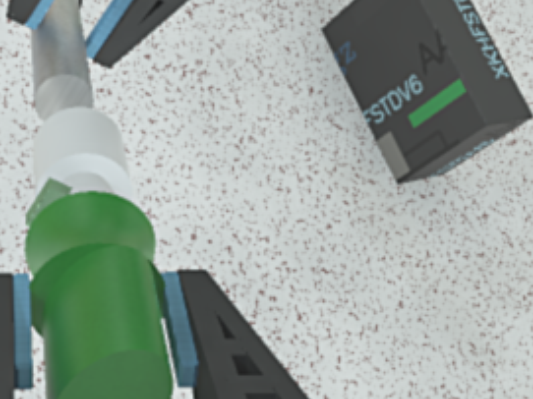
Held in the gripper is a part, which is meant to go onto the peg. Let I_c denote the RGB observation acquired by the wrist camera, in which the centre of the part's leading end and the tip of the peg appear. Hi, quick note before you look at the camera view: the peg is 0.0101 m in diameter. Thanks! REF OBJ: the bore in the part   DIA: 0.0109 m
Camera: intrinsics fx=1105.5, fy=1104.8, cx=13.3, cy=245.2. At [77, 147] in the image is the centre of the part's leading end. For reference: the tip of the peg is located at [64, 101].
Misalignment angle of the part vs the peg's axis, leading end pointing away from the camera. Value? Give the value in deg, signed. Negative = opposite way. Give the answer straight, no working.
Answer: 0
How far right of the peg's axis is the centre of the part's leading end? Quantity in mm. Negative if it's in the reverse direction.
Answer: 1.4
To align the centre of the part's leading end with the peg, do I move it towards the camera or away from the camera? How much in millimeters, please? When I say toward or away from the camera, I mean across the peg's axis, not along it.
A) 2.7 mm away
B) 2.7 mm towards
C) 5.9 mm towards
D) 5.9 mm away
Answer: B
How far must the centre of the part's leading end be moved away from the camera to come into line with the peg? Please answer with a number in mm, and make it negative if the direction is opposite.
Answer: -2.7
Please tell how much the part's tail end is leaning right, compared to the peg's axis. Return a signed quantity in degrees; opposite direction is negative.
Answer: 0
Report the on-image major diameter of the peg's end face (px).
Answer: 60 px
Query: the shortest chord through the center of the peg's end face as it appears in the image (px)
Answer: 54 px
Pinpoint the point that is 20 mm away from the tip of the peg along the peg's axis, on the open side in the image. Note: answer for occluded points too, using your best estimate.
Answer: [70, 159]
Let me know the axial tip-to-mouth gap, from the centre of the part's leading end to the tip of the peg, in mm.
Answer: 11.3 mm
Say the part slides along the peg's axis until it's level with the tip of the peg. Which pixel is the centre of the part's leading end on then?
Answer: [74, 115]
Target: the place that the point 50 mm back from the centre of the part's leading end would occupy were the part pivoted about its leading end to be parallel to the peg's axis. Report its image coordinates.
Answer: [101, 341]
